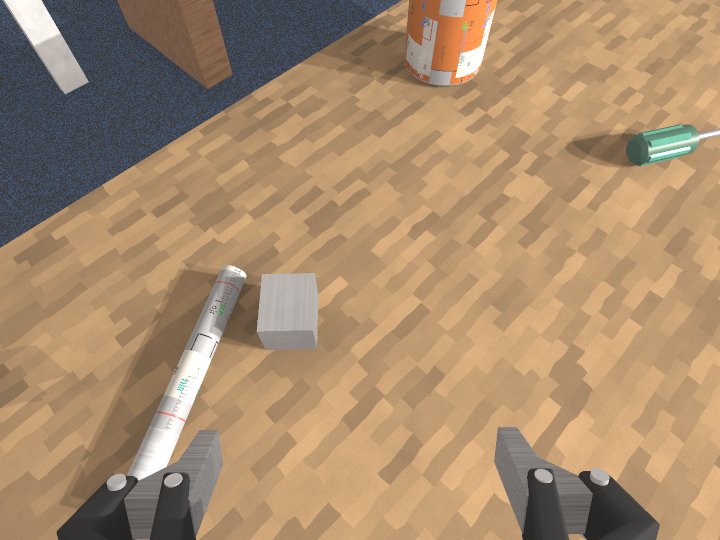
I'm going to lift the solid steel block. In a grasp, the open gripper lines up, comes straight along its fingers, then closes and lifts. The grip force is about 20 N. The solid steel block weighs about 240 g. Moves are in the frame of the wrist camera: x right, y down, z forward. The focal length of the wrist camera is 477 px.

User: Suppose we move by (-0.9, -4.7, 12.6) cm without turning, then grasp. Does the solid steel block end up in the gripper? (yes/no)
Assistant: no

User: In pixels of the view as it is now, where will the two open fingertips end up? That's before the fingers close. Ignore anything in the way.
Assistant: (269, 287) and (419, 286)

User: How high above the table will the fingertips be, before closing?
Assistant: 2.3 cm

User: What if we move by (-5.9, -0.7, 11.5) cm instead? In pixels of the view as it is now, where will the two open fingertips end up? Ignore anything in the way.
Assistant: (175, 358) and (332, 356)

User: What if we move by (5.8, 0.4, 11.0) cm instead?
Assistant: (385, 380) and (544, 379)

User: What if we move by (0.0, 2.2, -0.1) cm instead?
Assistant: (219, 519) and (496, 515)

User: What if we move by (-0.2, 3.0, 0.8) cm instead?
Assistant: (220, 527) and (482, 524)
